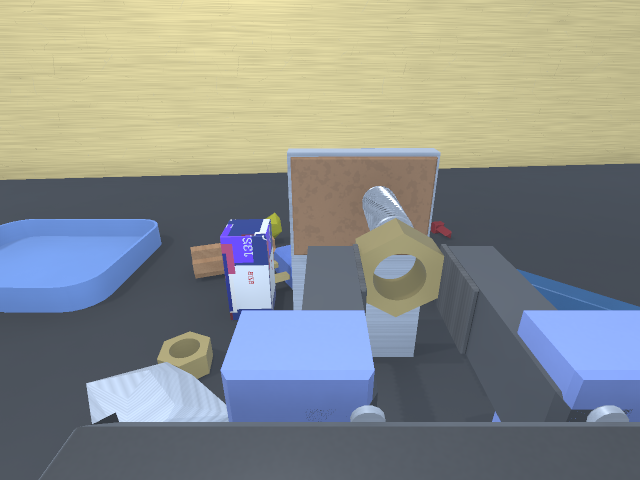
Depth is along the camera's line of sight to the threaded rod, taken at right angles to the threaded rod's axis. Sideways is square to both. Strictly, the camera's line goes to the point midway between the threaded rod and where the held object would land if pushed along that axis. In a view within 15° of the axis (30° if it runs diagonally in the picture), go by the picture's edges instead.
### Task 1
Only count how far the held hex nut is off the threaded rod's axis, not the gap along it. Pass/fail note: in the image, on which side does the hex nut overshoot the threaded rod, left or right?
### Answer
Left

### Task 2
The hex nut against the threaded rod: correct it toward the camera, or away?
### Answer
toward the camera
